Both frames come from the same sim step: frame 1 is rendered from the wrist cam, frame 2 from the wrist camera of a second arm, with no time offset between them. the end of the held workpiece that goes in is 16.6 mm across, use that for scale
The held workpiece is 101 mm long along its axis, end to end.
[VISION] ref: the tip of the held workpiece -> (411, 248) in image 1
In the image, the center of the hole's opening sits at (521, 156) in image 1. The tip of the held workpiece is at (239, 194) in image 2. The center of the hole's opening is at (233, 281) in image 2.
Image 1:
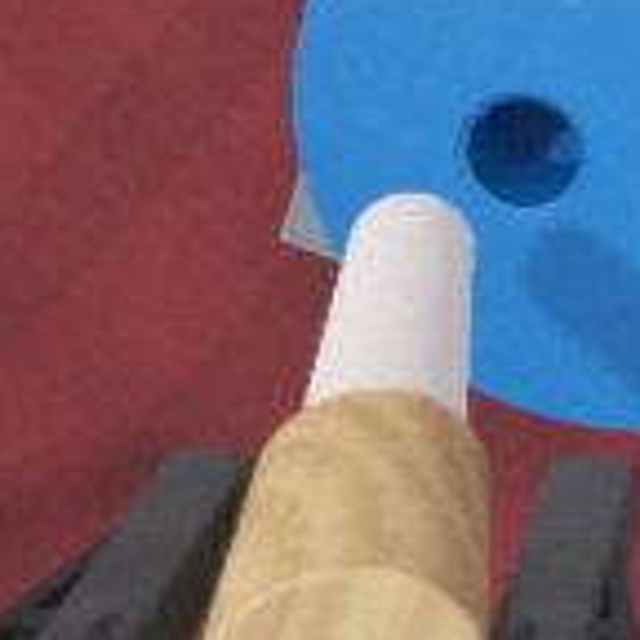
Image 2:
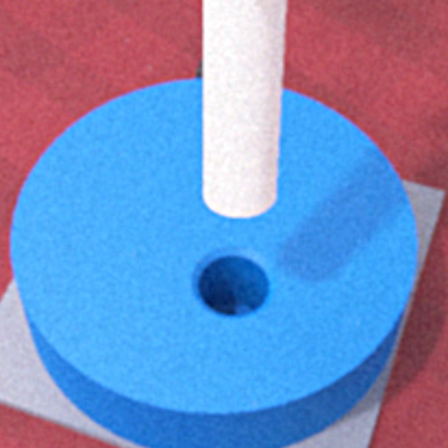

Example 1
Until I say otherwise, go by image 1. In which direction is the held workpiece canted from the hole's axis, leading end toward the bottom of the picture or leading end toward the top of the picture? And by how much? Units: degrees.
1 degree up
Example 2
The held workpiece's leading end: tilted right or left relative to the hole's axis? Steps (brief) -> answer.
Leading end at (411, 248)
50 mm back along its center line: (387, 405)
If it were straight, that would be at (255, 405)
The difference has a component of 124.5 px right
At about 9.16 px/mm, that's 124.5 / 9.16 = 13.6 mm
Its rear end leans asin(13.6 / 50) = 16° that way, so its leading end points left
So: left
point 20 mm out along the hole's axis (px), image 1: (487, 192)
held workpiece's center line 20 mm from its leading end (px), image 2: (241, 123)
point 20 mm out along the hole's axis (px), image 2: (235, 241)
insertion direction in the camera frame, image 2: [0.08, 0.58, 0.81]
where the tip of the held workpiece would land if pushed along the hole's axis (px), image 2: (236, 292)
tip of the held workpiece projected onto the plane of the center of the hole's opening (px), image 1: (501, 159)
